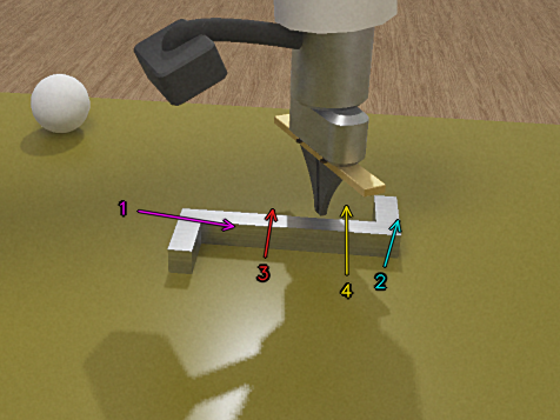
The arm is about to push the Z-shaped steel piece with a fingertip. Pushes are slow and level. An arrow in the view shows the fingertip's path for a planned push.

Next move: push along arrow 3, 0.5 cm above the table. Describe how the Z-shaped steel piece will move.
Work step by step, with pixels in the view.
The push goes from (265, 256) to (272, 210).
In the view, it goes mostly up.
The center of mass is at (287, 232). Projected to the push's height, it's at (287, 237).
The push's line passes left of the center of mass.
Pushing up, left of the center of mass, turns it clockwise.
Answer: It slides, and turns clockwise by about 35° (seen from above).
